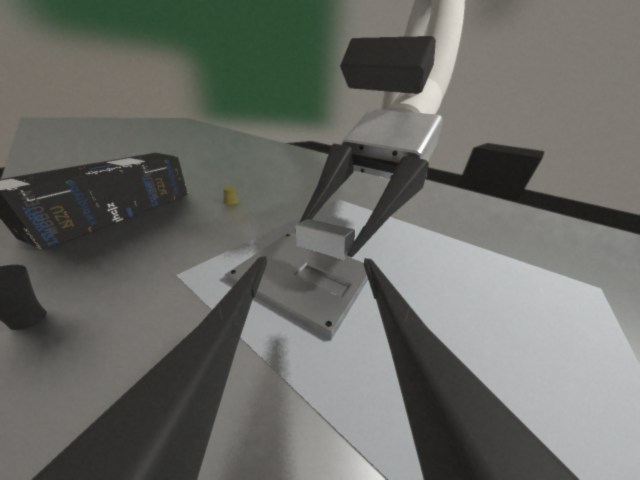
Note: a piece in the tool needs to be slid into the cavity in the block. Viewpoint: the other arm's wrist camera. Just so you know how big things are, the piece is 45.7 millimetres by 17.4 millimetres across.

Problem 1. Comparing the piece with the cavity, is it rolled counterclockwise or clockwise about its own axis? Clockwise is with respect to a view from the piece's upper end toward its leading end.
clockwise
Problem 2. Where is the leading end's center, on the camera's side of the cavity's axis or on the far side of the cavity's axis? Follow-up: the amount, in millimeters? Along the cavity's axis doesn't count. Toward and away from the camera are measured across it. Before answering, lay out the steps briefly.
Leading end at [324, 249], cavity at [323, 278]
Gap along the axis ≈ 30.9 mm
Pushed straight in, it lands at [321, 276]
Its miss has a component of 1.7 px away from the camera
Scale that way ≈ 0.74 px/mm
Offset = 1.7 / 0.74 = 2.3 mm
Answer: far side, 2.3 mm
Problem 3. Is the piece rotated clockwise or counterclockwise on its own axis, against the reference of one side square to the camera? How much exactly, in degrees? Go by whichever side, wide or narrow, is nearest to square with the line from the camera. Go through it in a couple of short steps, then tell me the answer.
Across its leading end, its midline runs from [303, 242] to [348, 255]
Square to the camera, that would run from [298, 248] to [350, 249]
So it's rolled about 32° clockwise
Answer: clockwise, 32°
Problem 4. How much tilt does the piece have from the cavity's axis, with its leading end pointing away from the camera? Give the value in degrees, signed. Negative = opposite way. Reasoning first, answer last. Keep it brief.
Leading end at [324, 249]
20 mm back along its center line: [324, 226]
If it were straight, that would be at [326, 228]
The difference has a component of 1.5 px away from the camera
At about 0.61 px/mm, that's 1.5 / 0.61 = 2.5 mm
Its upper end leans asin(2.5 / 20) = 7° that way, so its leading end points towards the camera
Answer: -7
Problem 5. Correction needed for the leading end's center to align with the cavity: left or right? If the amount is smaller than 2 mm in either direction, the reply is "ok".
ok
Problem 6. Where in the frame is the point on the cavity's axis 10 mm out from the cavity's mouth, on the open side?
[324, 270]
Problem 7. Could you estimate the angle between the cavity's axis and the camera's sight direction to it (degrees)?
48°
